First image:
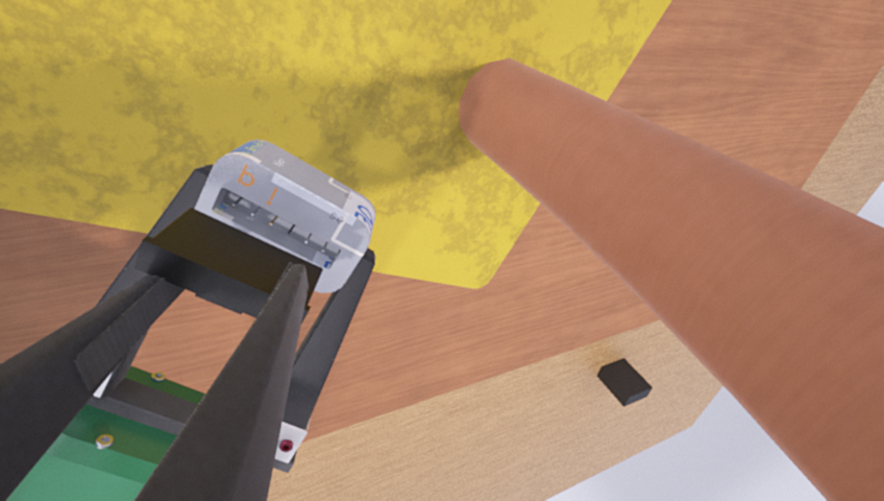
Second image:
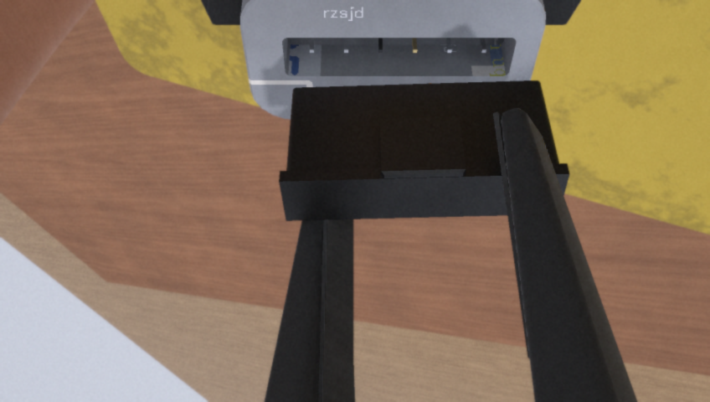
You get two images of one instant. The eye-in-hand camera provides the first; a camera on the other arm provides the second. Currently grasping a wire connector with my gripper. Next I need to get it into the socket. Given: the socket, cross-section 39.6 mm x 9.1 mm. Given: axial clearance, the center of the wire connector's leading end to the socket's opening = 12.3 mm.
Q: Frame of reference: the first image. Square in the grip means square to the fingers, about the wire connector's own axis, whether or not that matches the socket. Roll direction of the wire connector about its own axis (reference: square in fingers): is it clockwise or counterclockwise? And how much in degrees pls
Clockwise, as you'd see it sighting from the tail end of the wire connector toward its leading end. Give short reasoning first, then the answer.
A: Across its leading end, its midline runs from x=186, y=218 to x=318, y=278
Square in the fingers, that would run from x=186, y=249 to x=323, y=249
So it's rolled about 31° clockwise
Final answer: clockwise, 31°
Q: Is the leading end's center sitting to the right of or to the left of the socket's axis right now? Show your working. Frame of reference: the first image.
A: Leading end at x=255, y=249, socket at x=278, y=230
Gap along the axis ≈ 12.3 mm
Pushed straight in, it lands at x=268, y=232
Its miss has a component of 9.7 px left
Scale that way ≈ 3.24 px/mm
Offset = 9.7 / 3.24 = 3.0 mm
Final answer: left
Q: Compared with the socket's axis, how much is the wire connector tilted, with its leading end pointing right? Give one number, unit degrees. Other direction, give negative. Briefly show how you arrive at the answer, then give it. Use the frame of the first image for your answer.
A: Leading end at x=255, y=249
20 mm back along its center line: x=224, y=290
If it were straight, that would be at x=226, y=286
The difference has a component of 3.5 px left
At about 4.18 px/mm, that's 3.5 / 4.18 = 0.8 mm
Its tail end leans asin(0.8 / 20) = 2° that way, so its leading end points right
Final answer: 2
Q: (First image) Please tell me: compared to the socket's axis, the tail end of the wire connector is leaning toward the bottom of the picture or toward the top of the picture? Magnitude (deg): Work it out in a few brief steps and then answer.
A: Leading end at x=255, y=249
20 mm back along its center line: x=224, y=290
If it were straight, that would be at x=226, y=286
The difference has a component of 4.6 px toward the bottom of the picture
At about 3.61 px/mm, that's 4.6 / 3.61 = 1.3 mm
Its tail end leans asin(1.3 / 20) = 4° that way, so its leading end points toward the top of the picture
Final answer: down, 4°
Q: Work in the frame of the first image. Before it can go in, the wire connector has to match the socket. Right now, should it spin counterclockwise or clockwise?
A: clockwise
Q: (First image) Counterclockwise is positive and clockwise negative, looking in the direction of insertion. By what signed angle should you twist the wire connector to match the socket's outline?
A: -2°
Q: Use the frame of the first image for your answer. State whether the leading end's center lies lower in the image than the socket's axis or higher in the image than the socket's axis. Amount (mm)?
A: lower, 0.4 mm
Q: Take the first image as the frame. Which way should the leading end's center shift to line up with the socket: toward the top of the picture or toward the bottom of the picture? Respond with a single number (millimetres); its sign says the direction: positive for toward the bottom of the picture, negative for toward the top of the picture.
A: -0.4
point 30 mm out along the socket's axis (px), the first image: x=242, y=279
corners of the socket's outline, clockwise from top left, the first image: x=221, y=186, x=342, y=249, x=329, y=270, x=210, y=210
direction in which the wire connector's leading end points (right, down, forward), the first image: [-0.01, -0.50, 0.87]
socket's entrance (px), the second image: x=398, y=57
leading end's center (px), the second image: x=415, y=102
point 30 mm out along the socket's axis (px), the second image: x=404, y=199
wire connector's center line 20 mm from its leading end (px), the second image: x=422, y=198
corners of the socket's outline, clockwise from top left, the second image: x=281, y=37, x=517, y=37, x=508, y=76, x=285, y=76
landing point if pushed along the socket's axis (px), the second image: x=412, y=48
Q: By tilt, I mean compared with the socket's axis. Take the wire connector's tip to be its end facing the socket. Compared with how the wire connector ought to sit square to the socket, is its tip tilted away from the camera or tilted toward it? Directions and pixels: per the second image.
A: Away from the camera
